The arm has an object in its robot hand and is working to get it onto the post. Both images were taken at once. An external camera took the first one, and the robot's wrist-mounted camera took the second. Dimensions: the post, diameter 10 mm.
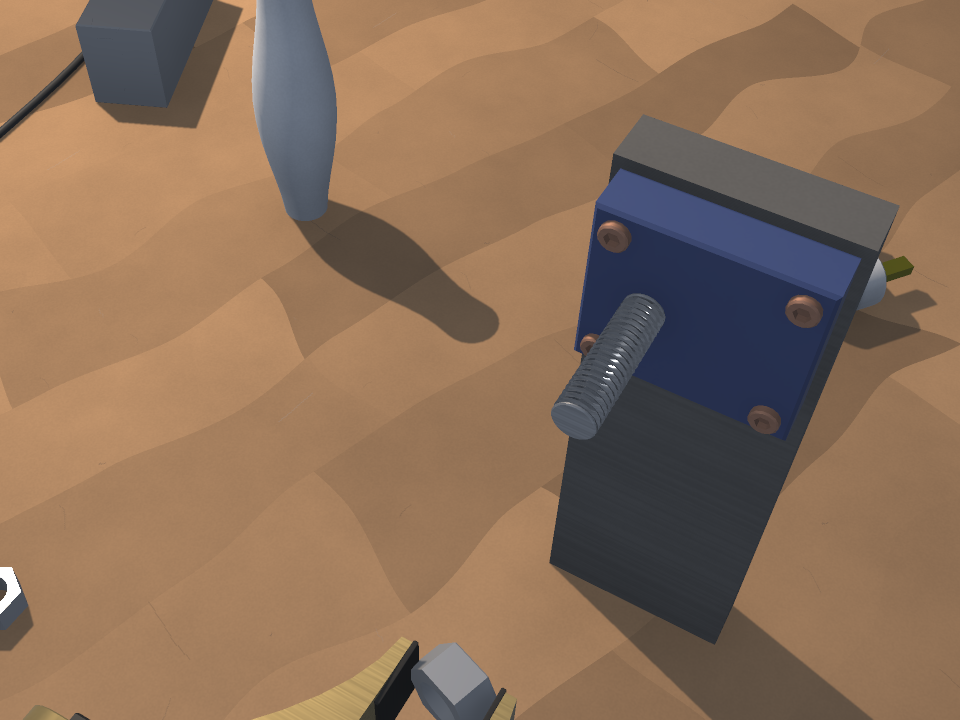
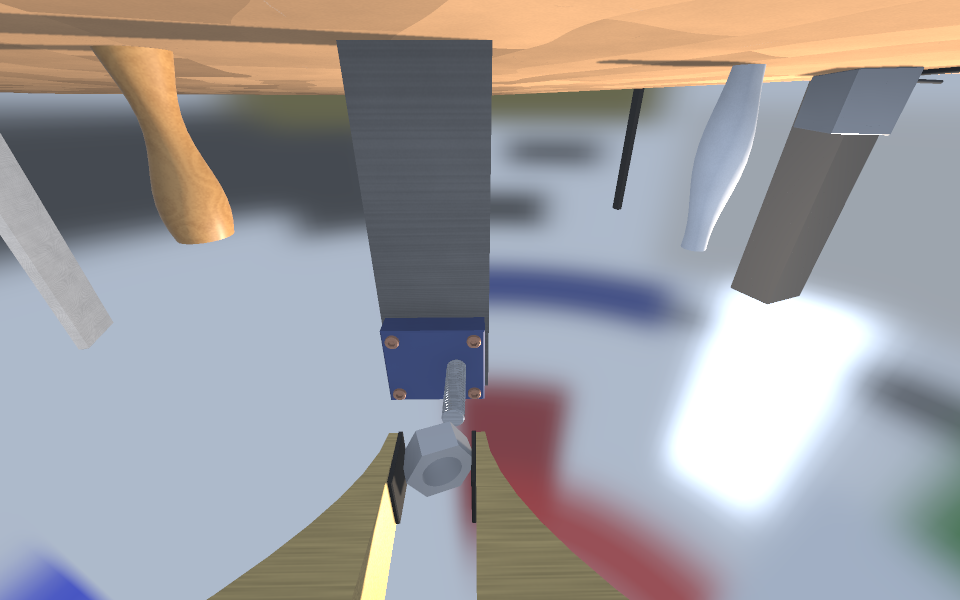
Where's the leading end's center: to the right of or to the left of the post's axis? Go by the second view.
Left
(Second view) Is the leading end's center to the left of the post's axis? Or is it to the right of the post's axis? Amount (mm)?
5.3 mm left
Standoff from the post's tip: 40.4 mm
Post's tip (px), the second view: [453, 419]
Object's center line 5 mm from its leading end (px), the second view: [439, 460]
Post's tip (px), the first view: [572, 422]
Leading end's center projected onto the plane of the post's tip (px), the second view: [445, 355]
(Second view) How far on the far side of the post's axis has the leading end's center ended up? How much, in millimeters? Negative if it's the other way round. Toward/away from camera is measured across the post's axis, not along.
-33.5
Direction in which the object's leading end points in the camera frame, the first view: [0.75, -0.50, 0.44]
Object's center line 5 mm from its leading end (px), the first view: [451, 693]
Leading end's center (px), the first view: [471, 676]
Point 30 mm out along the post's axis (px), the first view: [497, 539]
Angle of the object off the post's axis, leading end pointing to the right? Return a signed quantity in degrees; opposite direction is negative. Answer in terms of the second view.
-19
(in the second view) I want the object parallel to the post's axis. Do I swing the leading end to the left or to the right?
Right
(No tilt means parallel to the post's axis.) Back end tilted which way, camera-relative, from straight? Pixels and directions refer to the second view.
Toward the camera.
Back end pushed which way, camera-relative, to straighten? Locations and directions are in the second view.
Away from the camera.
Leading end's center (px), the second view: [434, 445]
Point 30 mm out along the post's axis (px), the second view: [448, 486]
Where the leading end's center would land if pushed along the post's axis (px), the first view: [564, 522]
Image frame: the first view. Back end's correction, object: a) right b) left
a
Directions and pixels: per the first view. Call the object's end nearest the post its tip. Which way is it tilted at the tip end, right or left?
right
